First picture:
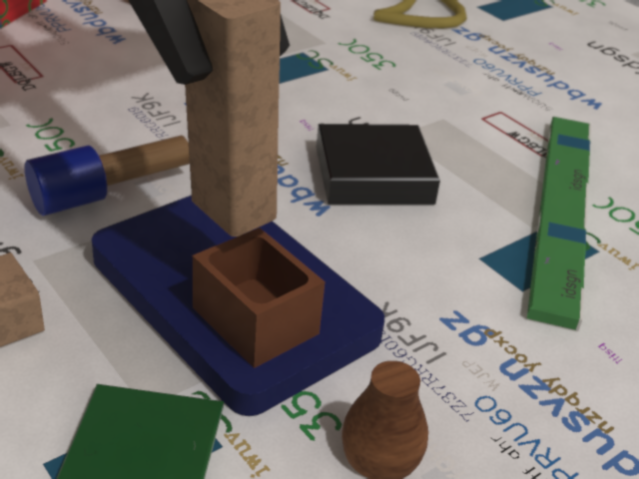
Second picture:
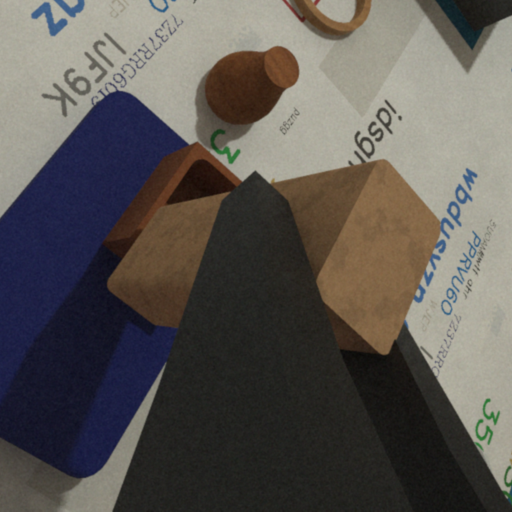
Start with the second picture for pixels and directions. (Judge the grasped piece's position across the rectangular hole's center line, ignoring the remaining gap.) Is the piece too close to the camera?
Yes.
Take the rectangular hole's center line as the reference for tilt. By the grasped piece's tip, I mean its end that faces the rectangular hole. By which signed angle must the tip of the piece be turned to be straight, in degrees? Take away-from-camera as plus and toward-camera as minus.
+2°
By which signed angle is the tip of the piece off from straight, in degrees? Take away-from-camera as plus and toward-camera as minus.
-2°
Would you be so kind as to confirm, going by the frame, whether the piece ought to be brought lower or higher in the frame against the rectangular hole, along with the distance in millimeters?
Higher, 9.0 mm
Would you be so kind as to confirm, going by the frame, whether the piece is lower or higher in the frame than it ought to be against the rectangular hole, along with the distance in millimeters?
Lower, 9.0 mm
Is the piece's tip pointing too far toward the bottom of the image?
No
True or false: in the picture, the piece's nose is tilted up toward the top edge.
True
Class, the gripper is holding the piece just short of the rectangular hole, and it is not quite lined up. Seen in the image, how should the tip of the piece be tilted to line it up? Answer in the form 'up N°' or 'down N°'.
down 2°
